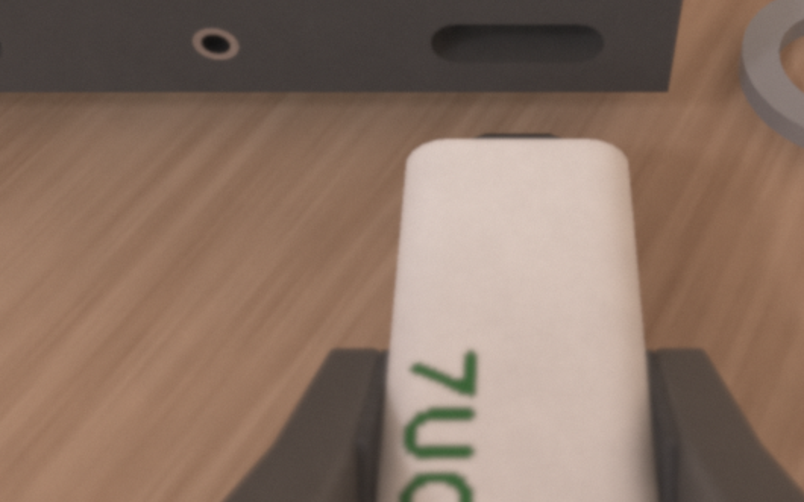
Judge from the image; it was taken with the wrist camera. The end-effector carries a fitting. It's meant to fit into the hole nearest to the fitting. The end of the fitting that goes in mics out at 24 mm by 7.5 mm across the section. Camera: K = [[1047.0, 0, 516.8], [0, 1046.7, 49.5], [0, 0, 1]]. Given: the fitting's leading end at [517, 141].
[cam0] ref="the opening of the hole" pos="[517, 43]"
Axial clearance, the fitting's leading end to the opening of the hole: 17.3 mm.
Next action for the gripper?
It's lined up and straight, so push it straight in.
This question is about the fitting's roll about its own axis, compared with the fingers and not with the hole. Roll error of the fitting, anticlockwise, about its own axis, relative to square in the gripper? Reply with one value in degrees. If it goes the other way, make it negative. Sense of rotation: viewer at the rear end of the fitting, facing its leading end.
0
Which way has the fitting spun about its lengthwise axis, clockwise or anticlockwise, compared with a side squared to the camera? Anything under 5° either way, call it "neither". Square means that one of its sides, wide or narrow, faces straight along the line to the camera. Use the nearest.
neither
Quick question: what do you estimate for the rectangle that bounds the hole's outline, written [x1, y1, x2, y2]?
[431, 24, 603, 62]
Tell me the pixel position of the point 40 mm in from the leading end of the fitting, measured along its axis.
[517, 448]
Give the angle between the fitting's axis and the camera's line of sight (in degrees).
52°
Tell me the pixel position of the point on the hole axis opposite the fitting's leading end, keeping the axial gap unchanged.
[517, 141]
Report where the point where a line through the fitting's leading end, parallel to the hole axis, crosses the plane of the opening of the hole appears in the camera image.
[517, 43]
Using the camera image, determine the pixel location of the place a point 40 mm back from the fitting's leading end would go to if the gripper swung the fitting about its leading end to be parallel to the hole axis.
[517, 448]
